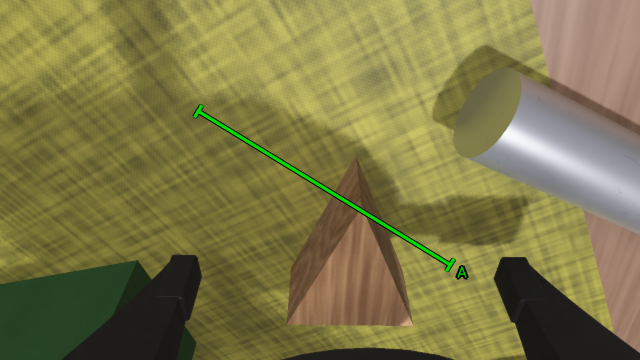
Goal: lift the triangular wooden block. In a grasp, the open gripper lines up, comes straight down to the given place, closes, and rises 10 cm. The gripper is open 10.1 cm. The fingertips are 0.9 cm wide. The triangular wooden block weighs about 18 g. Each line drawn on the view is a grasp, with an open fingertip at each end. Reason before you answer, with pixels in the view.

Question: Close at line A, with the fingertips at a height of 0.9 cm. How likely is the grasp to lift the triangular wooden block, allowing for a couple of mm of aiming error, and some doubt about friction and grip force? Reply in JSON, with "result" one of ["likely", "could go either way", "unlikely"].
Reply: Open fingertips: [198, 111] and [450, 264]
Way in: clear.
The fingers overlap it by 1.7 cm from their tips.
Width at the pads: 2.1 cm
Once gripped, the pads press on it about 20° from head-on.
Weight: about 18 g
Center of mass: [351, 262], 1.9 cm horizontally from the middle of where it's gripped
The pads can hold that.
Answer: {"result": "likely"}
